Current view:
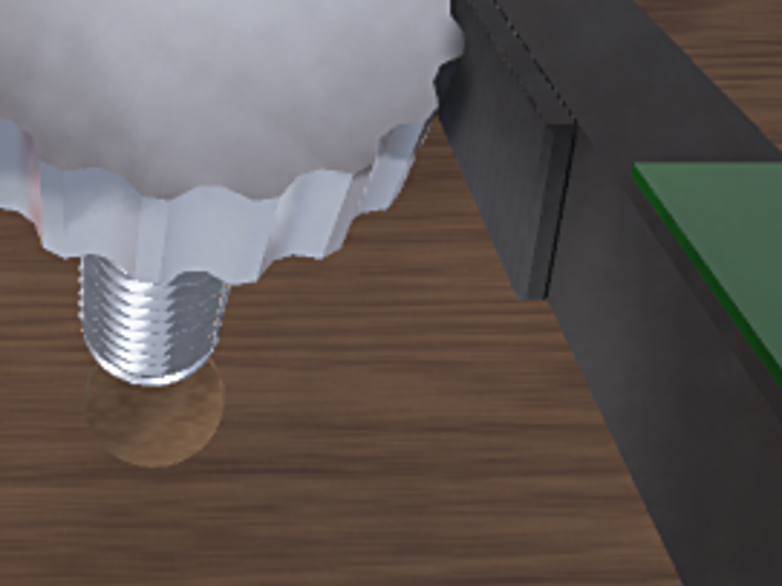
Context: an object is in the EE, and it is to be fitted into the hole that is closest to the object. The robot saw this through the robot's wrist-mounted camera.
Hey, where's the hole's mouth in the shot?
[154, 396]

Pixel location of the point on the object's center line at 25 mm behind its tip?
[162, 230]

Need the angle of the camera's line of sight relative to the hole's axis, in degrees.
21.0

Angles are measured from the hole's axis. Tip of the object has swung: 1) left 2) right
1

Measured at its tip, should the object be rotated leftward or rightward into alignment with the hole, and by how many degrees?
Rightward, 5.0°

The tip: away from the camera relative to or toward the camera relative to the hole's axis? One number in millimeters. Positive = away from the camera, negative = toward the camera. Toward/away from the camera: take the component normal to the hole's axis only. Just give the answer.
5.2

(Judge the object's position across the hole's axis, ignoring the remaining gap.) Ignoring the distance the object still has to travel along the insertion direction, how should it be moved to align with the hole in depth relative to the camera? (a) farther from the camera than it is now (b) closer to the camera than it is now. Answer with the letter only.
b

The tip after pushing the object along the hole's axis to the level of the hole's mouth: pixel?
[153, 362]

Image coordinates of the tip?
[150, 320]
